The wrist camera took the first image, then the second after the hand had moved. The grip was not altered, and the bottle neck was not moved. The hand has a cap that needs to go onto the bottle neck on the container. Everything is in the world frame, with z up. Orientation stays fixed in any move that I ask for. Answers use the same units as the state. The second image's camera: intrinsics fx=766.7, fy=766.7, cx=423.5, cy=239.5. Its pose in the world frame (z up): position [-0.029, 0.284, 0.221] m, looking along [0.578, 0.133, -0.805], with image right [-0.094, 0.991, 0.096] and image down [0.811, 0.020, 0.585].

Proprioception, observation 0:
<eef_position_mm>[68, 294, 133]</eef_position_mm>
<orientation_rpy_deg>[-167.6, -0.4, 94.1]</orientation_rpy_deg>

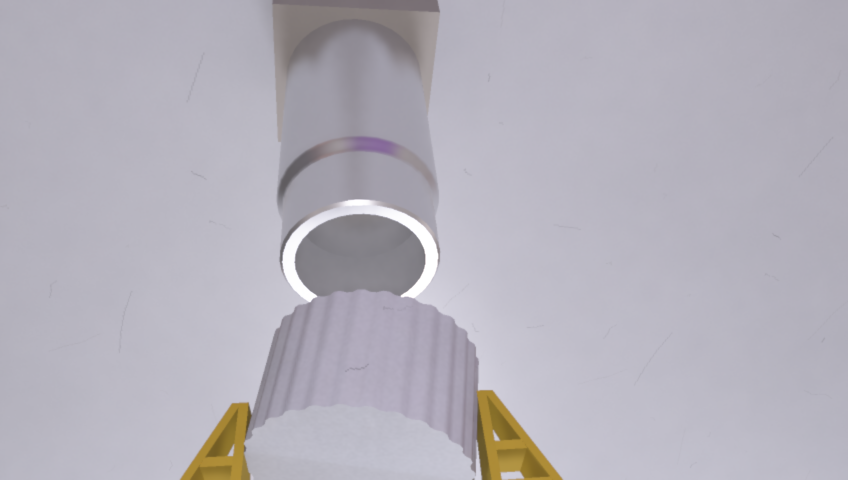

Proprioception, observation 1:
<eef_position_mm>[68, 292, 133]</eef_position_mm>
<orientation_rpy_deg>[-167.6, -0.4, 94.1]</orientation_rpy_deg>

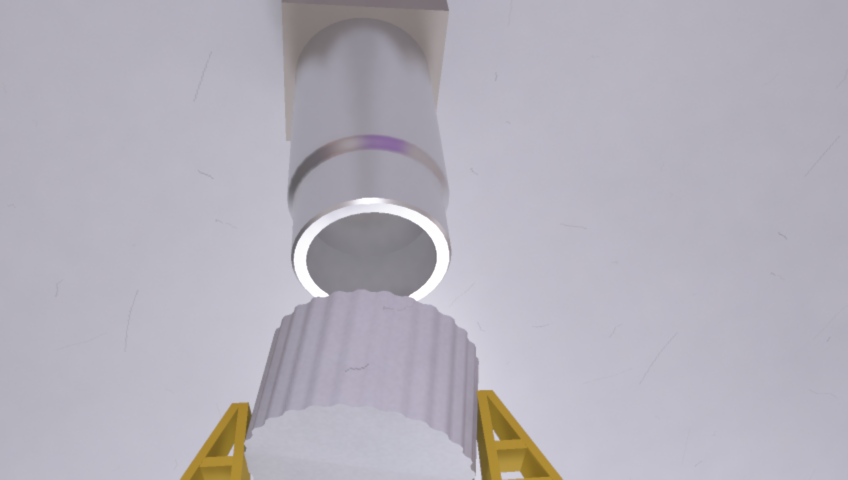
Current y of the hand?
292 mm
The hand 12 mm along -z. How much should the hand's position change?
[0, 0, -12]
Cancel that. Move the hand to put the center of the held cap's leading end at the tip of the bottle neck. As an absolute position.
[63, 292, 111]
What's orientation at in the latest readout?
[-167.6, -0.4, 94.1]
